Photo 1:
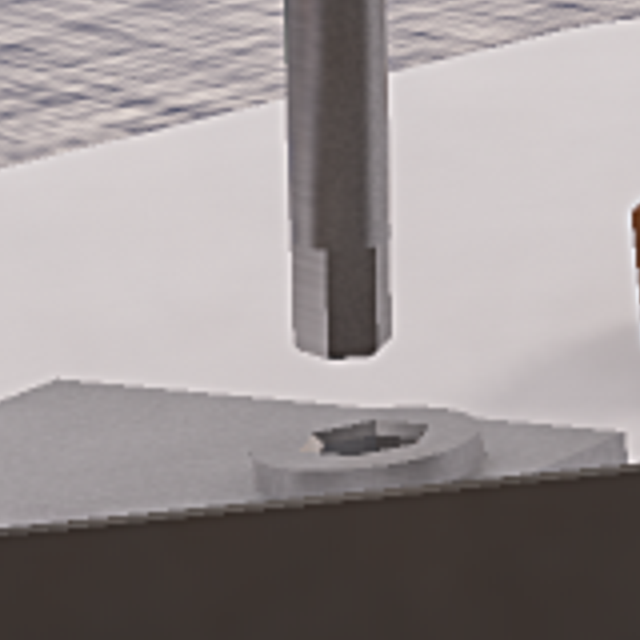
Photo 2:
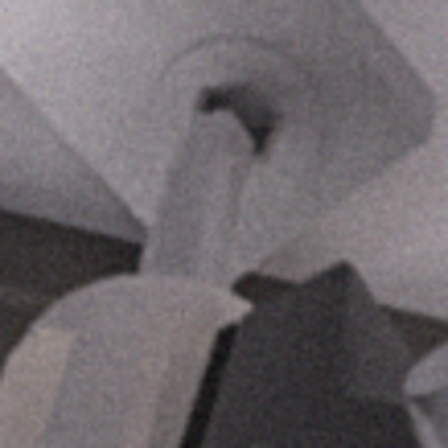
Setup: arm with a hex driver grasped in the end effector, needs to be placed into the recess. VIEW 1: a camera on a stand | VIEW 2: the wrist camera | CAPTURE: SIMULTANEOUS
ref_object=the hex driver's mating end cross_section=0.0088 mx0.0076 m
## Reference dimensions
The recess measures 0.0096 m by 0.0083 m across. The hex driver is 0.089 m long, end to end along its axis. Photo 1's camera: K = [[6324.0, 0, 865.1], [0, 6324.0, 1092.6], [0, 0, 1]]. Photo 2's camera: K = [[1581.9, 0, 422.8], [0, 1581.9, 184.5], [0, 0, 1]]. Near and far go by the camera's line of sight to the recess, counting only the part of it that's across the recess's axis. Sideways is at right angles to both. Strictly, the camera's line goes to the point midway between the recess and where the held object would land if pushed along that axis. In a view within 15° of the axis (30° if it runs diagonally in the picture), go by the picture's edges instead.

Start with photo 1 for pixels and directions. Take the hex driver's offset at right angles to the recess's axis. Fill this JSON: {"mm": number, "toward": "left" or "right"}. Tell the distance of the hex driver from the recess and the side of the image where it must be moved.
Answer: {"mm": 0.9, "toward": "right"}

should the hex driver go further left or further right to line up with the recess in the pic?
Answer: further right

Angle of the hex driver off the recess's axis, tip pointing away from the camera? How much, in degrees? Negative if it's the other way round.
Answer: 4.3

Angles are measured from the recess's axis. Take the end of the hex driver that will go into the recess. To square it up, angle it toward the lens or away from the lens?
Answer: Toward the lens

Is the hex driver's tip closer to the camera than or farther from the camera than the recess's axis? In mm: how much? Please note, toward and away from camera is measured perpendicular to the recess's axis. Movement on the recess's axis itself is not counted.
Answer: 1.0 mm farther

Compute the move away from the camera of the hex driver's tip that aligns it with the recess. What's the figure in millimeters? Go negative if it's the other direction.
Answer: -1.0

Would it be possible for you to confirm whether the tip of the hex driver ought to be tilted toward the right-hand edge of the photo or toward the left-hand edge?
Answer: It ought to be tilted toward the right-hand edge.

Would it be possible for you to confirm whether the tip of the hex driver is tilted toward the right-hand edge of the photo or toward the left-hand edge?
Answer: It is tilted toward the left-hand edge.
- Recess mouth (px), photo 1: (365,438)
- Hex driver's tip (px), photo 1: (342,347)
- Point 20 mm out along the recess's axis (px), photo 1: (337,213)
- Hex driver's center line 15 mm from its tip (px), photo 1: (339,180)
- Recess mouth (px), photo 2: (234,126)
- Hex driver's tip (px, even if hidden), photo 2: (214,141)
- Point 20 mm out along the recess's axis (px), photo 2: (201,192)
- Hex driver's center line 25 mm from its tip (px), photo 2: (190,253)
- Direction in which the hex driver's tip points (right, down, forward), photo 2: [-0.02, -0.46, 0.89]
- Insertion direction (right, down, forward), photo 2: [0.06, -0.38, 0.92]
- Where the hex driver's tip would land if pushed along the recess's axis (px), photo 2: (227,116)
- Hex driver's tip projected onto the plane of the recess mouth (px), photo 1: (354,436)

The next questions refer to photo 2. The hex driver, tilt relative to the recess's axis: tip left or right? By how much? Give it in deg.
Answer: 6.6 degrees left
